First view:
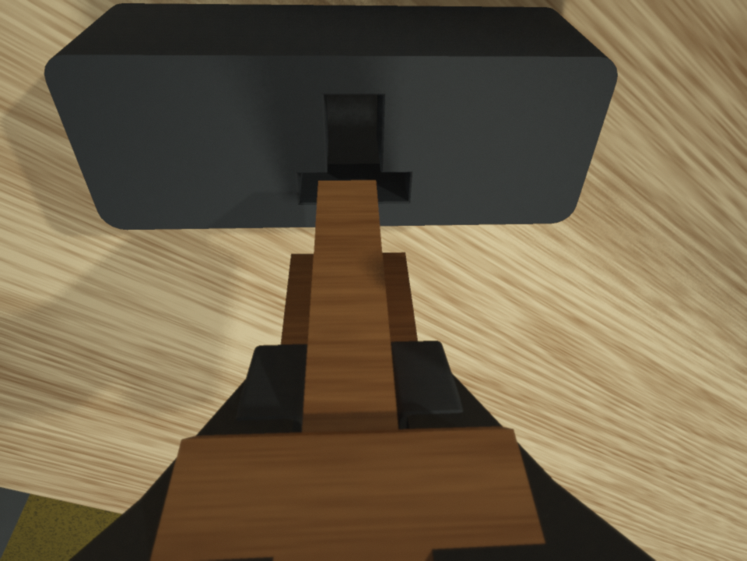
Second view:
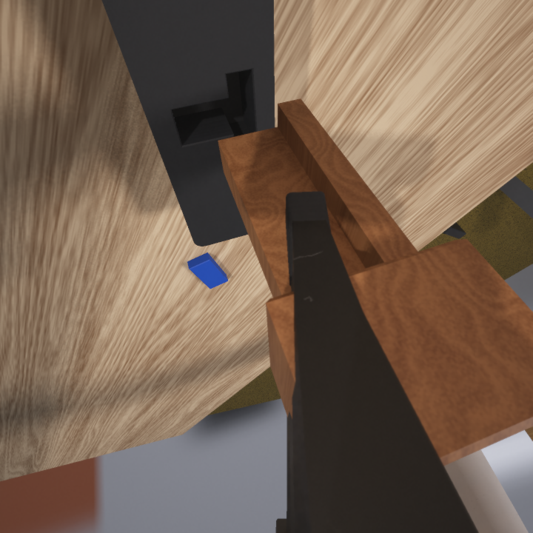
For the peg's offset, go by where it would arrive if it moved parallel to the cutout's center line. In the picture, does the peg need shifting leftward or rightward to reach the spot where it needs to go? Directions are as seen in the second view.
It needs shifting leftward.

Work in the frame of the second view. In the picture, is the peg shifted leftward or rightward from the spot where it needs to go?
It's shifted rightward.

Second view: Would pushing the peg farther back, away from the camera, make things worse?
Yes

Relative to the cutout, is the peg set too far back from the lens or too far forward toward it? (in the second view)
Too far back from the lens, 4.7 mm.

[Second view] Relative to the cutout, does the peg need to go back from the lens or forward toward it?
Forward toward the lens, 4.7 mm.
